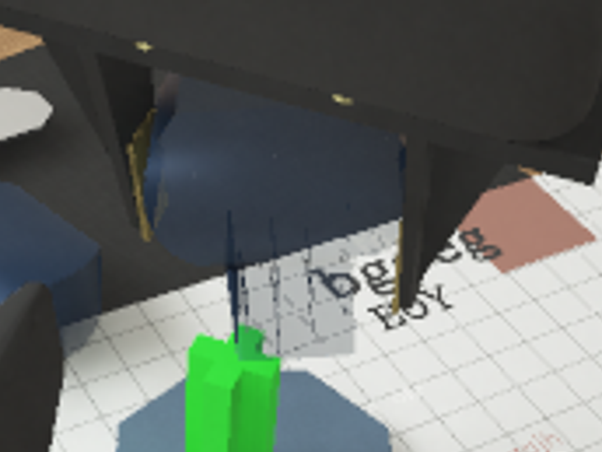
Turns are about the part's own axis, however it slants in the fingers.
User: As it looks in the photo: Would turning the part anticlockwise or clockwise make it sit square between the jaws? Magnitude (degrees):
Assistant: 20.3° clockwise
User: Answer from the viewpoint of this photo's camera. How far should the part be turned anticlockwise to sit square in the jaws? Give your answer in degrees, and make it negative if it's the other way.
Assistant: -20.3
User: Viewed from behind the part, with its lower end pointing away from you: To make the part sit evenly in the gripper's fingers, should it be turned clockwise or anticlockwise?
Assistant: clockwise
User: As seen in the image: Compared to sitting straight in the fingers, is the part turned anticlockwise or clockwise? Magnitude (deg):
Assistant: 20.3° anticlockwise
